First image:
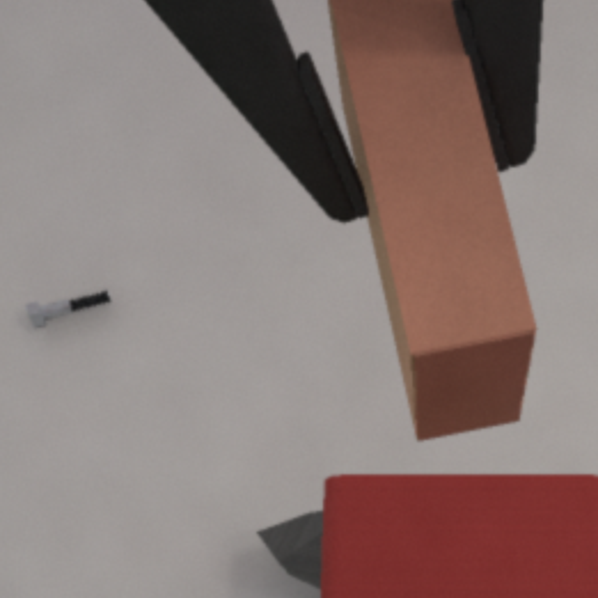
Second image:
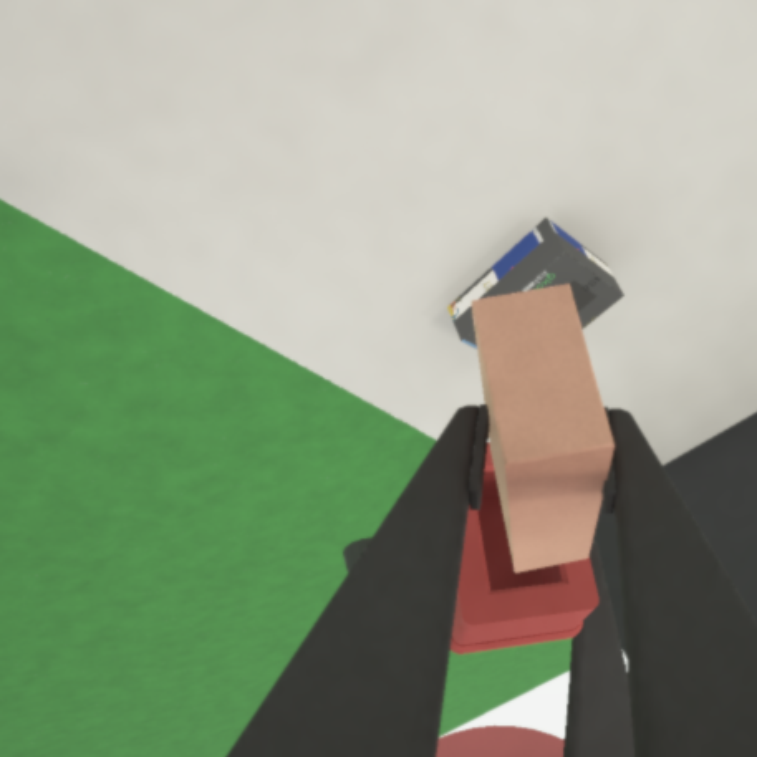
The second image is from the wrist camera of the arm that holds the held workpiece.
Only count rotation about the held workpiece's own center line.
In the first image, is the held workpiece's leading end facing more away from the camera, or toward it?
toward
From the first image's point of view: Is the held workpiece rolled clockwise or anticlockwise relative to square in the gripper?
clockwise
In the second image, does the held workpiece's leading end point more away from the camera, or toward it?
away
